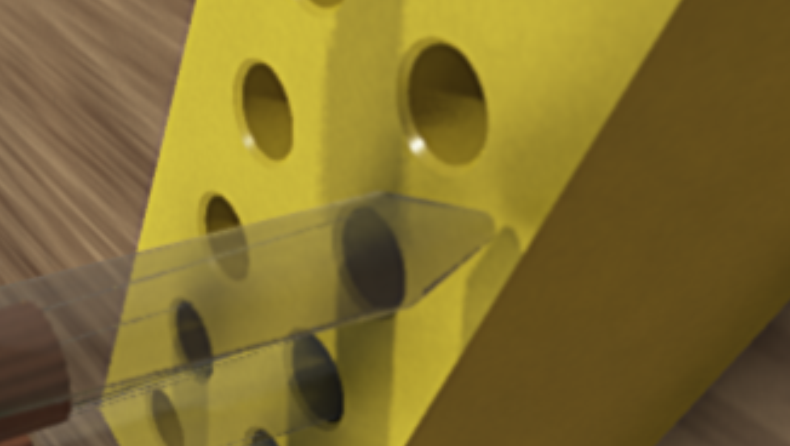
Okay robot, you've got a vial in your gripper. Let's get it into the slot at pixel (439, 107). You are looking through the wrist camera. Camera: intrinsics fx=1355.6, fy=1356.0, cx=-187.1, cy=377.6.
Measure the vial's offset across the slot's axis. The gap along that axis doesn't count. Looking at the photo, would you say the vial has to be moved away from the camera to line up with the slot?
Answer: Yes
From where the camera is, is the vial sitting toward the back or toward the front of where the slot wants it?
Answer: front
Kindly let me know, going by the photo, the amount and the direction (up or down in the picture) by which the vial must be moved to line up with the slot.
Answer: Up, 9.7 mm
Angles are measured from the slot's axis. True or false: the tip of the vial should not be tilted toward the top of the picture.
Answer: False
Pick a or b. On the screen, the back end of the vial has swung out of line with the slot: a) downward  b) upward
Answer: b
